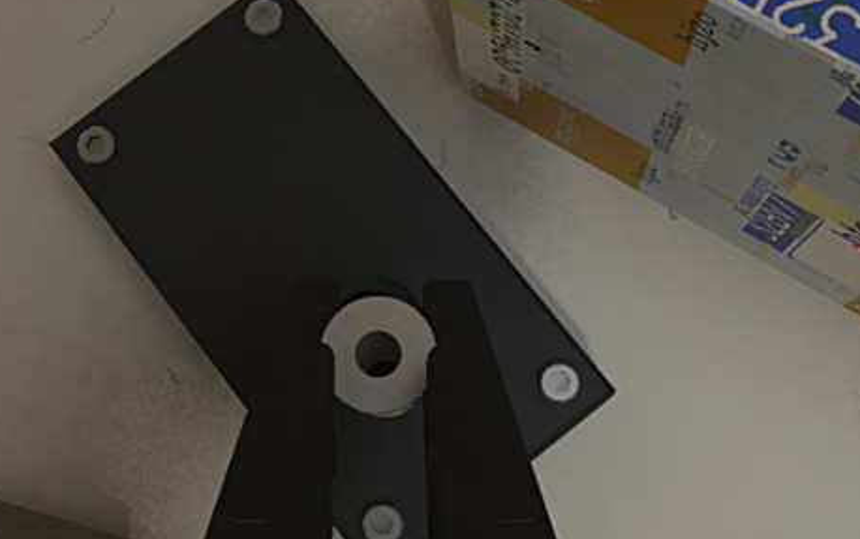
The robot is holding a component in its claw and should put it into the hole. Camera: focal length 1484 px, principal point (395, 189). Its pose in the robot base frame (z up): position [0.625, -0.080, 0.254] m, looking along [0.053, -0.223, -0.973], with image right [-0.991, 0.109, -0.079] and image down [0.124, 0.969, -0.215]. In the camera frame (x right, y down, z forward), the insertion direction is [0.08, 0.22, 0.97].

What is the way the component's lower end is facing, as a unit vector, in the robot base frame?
[0.06, 0.00, -1.00]

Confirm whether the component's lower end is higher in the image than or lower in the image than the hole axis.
lower

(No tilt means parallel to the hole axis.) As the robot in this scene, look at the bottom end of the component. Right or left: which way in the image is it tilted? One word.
left

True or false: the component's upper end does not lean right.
false

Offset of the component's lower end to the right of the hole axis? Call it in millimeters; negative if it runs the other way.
2

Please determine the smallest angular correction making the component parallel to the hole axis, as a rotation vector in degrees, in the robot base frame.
[0, 3, 0]

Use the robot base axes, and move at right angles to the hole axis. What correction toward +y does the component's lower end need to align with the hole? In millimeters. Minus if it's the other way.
-6

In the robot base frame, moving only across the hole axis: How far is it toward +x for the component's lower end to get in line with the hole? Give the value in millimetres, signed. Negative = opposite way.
1
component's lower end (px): (385, 380)
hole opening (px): (369, 329)
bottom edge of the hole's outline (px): (369, 369)
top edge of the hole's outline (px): (369, 290)
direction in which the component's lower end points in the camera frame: [0.02, 0.22, 0.97]

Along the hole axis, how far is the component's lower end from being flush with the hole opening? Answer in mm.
Unclear when looking along the axis: roughly 0 to 15 mm. A side view would help.
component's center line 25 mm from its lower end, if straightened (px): (363, 357)
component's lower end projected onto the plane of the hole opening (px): (387, 382)
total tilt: 3°
